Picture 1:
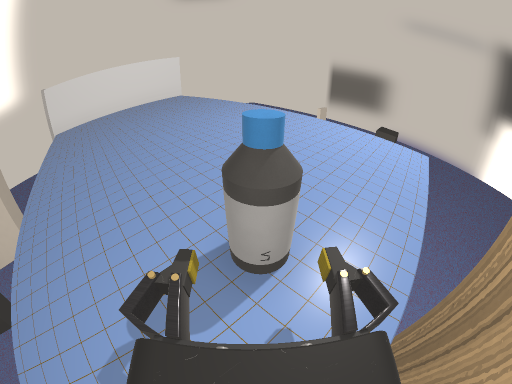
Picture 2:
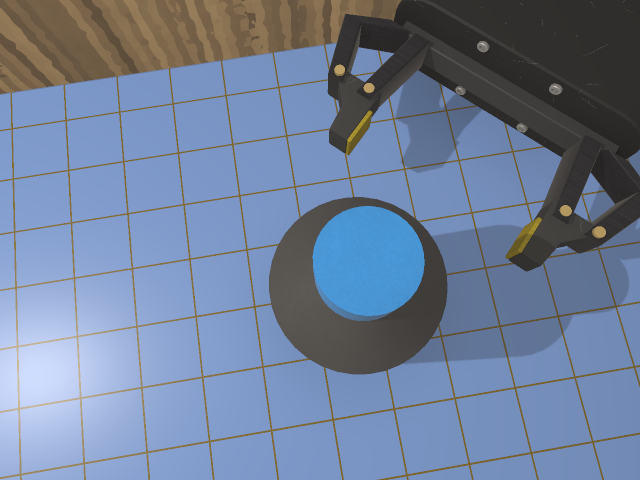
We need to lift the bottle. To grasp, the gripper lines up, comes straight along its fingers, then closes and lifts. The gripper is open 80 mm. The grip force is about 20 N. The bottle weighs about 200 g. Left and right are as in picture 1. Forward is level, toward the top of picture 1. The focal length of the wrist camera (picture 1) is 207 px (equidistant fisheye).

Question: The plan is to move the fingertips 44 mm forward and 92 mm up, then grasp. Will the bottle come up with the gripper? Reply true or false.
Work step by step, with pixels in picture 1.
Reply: Open fingertips: [193, 93] and [325, 94]
Their height above the table: 146 mm
Way in: clear.
Between the pads: nothing. They close 8 mm to the side of it.
Answer: false
